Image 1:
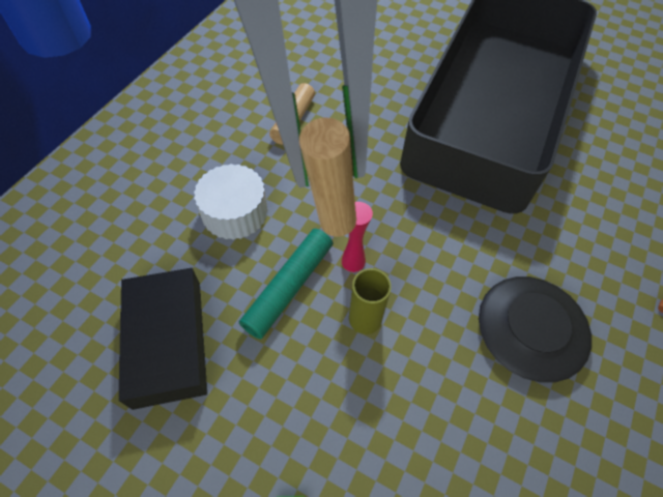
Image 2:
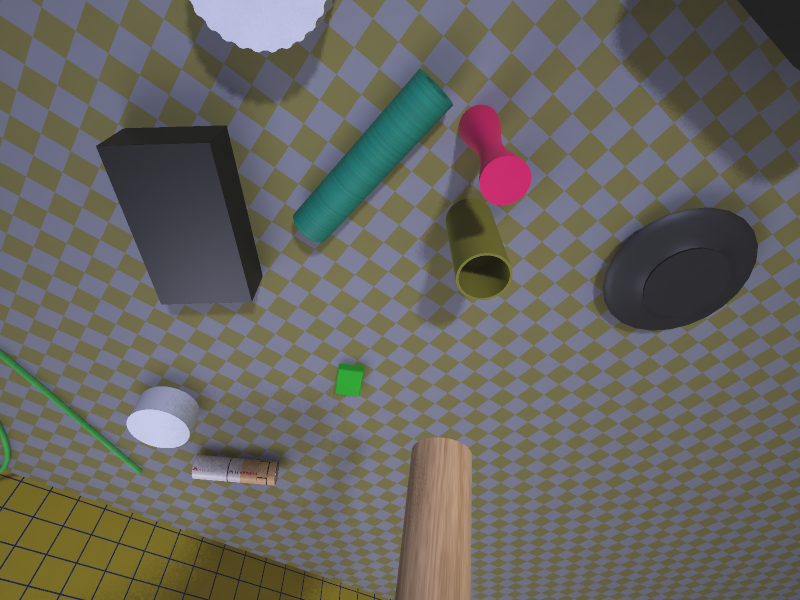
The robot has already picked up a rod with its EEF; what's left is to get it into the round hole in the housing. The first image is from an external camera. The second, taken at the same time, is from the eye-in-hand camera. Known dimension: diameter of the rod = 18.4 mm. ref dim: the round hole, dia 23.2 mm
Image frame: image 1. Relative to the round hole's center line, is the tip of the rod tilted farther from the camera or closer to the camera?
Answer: Farther
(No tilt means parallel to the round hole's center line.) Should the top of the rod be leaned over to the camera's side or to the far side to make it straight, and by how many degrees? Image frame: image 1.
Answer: To the far side, 8 degrees.
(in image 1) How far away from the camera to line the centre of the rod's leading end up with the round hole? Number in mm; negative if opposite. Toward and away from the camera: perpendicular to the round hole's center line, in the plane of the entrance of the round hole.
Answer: 11.9
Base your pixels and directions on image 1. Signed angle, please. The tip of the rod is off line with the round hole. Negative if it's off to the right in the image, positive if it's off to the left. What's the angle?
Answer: -5°
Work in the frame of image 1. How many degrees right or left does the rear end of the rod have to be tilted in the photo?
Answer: 5° right.
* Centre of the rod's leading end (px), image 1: (338, 219)
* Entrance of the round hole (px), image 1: (371, 285)
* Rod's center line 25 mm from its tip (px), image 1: (333, 194)
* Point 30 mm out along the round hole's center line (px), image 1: (376, 263)
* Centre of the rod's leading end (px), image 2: (441, 453)
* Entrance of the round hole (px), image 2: (484, 277)
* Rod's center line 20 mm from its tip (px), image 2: (437, 520)
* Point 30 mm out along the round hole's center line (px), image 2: (495, 318)
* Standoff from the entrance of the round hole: 90.3 mm
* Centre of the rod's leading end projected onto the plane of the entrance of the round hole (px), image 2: (426, 285)
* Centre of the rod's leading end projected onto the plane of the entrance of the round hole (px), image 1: (334, 297)
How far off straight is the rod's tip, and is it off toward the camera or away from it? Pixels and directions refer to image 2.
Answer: 5°, toward the camera
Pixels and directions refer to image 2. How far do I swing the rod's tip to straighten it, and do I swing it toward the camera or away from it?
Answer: 5°, away from the camera
